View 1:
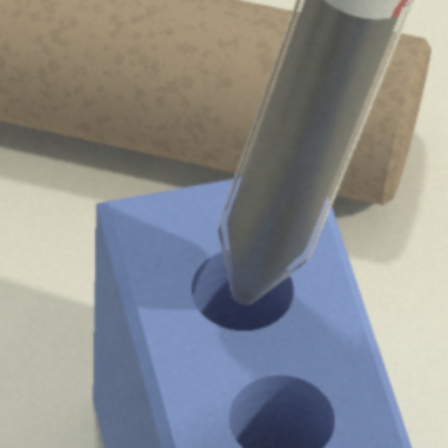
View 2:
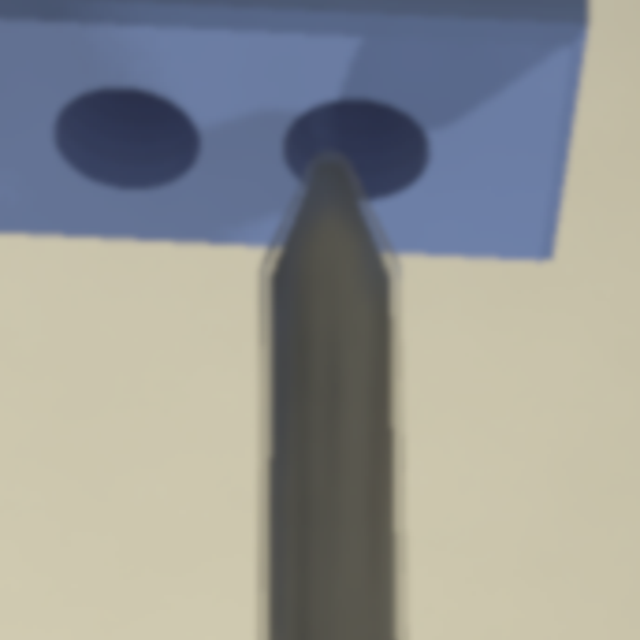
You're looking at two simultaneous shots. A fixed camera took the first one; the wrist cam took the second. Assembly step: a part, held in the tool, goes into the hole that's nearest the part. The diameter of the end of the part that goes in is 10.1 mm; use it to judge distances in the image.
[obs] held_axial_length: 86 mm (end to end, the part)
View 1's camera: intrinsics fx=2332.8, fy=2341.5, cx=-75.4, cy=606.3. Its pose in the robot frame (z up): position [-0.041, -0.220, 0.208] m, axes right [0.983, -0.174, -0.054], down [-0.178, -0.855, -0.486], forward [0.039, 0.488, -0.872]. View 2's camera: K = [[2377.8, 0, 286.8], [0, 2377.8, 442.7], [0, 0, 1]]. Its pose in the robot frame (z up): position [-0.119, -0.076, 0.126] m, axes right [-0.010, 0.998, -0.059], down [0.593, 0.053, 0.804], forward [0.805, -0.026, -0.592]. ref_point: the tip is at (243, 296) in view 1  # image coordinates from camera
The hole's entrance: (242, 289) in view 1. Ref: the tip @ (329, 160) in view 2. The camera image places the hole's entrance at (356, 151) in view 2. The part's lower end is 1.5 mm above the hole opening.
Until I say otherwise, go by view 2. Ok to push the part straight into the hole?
Not yet. Swing the part's tail end 3° left and 12° towards the camera, pivoting on its tip. Shift the part 2 mm right. Then push it straight in.
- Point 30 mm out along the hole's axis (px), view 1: (263, 97)
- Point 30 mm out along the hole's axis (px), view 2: (337, 486)
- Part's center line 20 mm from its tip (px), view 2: (331, 410)
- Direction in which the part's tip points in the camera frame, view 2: [0.00, -0.91, 0.41]
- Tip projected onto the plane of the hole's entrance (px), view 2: (330, 145)
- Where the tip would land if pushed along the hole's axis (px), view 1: (242, 304)
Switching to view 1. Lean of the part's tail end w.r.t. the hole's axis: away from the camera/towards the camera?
Away
